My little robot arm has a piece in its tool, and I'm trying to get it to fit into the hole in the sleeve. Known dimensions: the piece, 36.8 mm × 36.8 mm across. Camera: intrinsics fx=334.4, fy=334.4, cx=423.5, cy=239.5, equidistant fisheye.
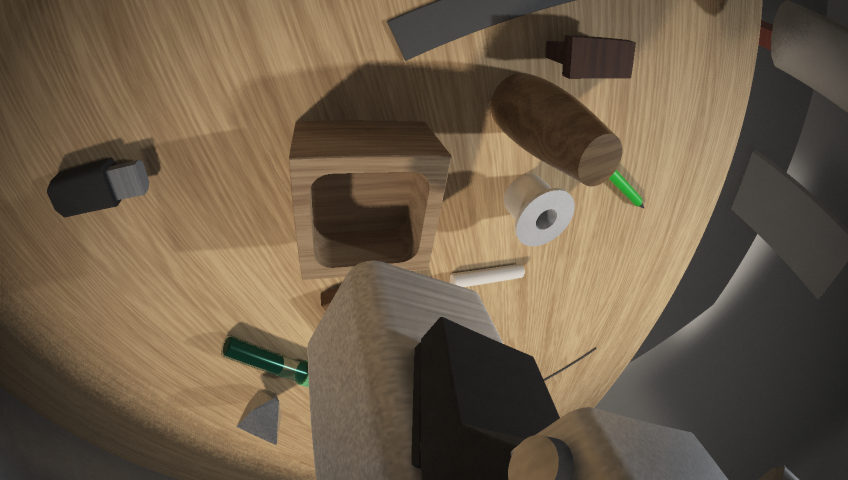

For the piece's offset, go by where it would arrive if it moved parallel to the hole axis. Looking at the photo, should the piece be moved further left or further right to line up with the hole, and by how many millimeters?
Further right, 0.6 mm
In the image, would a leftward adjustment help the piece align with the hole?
No
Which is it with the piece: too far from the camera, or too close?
Too far from the camera, 1.7 mm.
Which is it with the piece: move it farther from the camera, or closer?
Move it closer to the camera, 1.7 mm.
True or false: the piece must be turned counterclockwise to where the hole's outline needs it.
True
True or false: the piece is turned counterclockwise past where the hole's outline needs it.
False
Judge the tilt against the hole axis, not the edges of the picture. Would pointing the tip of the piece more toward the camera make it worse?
No
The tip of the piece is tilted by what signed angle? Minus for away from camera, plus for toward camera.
-4°
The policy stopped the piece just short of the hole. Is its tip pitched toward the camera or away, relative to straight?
Its tip is pitched away from the camera.
